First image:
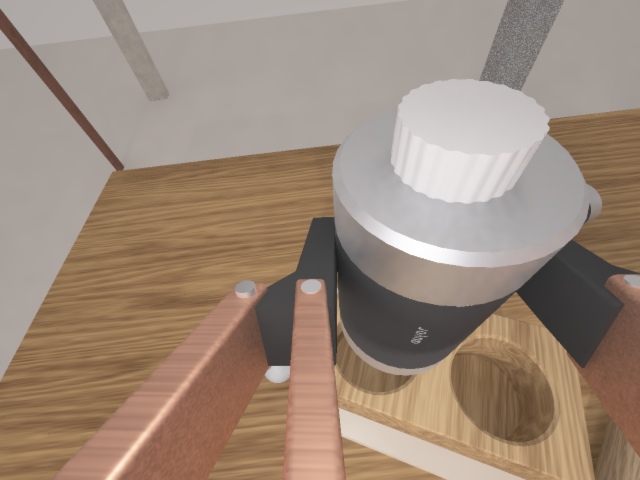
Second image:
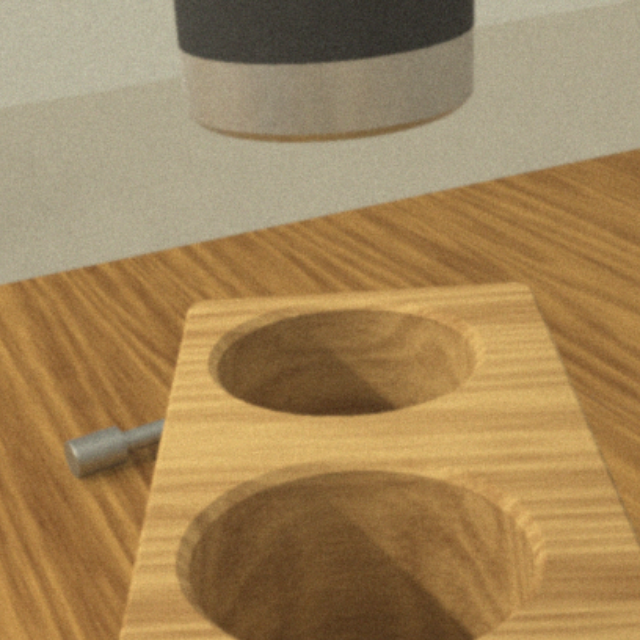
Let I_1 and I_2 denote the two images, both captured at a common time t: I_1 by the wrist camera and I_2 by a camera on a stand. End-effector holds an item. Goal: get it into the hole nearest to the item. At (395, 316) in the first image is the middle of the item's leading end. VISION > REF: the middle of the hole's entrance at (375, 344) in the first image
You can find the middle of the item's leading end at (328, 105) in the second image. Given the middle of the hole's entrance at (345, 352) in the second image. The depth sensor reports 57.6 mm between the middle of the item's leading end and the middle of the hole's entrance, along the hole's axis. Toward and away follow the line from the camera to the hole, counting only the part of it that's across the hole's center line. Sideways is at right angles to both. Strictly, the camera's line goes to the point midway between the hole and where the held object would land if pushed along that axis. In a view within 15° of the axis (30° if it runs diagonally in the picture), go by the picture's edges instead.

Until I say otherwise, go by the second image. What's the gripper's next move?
Shift the item 1 mm right and 6 mm away from the camera. Then guide it straight in.
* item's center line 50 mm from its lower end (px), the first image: (414, 264)
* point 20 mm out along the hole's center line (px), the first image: (377, 334)
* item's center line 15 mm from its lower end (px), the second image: (324, 28)
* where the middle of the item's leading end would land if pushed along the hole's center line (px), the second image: (341, 363)
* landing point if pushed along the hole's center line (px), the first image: (383, 348)
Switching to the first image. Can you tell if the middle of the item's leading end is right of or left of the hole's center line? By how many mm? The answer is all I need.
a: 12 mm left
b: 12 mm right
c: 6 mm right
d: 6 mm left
c
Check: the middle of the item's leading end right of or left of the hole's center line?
right
